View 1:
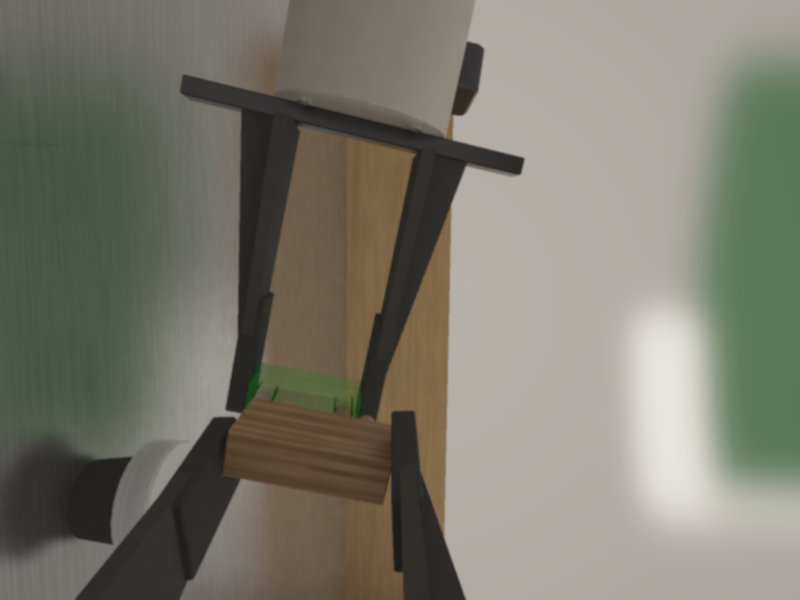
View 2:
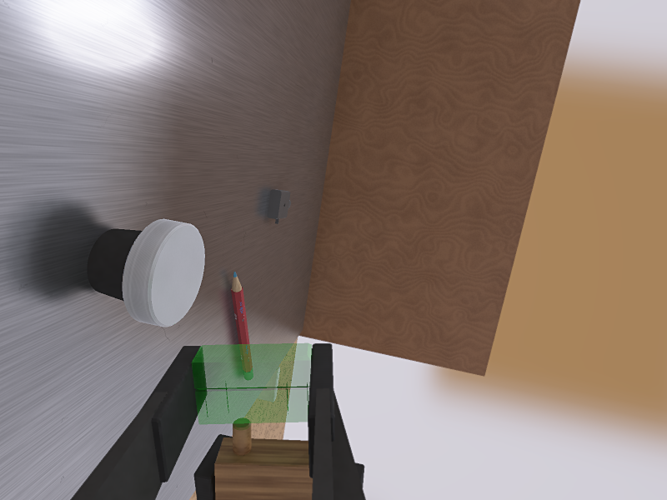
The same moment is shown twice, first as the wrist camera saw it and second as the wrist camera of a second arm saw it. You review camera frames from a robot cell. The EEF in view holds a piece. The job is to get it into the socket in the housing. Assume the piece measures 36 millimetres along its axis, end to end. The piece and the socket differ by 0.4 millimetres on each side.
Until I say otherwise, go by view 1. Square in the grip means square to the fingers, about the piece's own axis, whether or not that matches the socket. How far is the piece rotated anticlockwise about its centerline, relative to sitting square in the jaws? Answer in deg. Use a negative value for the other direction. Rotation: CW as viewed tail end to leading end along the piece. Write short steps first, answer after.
Across its leading end, its midline runs from (275, 406) to (375, 425)
Square in the fingers, that would run from (274, 417) to (376, 414)
So it's rolled about 14° clockwise
Answer: -14
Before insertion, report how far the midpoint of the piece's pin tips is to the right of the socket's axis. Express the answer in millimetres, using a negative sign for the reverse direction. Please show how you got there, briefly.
Leading end at (325, 416), socket at (303, 407)
Gap along the axis ≈ 4.4 mm
Pushed straight in, it lands at (326, 410)
Its miss has a component of 23.5 px to the right
Scale that way ≈ 3.03 px/mm
Offset = 23.5 / 3.03 = 7.8 mm
Answer: 7.8
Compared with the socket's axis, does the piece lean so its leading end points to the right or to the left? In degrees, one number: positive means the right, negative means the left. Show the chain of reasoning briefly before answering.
Leading end at (325, 416)
30 mm back along its center line: (310, 459)
If it were straight, that would be at (318, 460)
The difference has a component of 7.7 px to the left
At about 3.75 px/mm, that's 7.7 / 3.75 = 2.1 mm
Its tail end leans asin(2.1 / 30) = 4° that way, so its leading end points to the right
Answer: 4
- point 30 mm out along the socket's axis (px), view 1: (291, 449)
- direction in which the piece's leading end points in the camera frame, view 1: [-0.02, -0.17, 0.99]
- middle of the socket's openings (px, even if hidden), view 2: (258, 413)
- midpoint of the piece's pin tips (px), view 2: (281, 424)
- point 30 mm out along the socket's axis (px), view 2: (263, 484)
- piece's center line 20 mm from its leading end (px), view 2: (280, 471)
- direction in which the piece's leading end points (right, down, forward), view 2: [0.06, -0.96, -0.29]
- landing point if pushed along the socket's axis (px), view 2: (281, 413)
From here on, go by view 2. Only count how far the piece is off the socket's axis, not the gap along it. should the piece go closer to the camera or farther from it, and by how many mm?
farther from the camera, 1.5 mm
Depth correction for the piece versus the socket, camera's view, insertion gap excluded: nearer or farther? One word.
farther
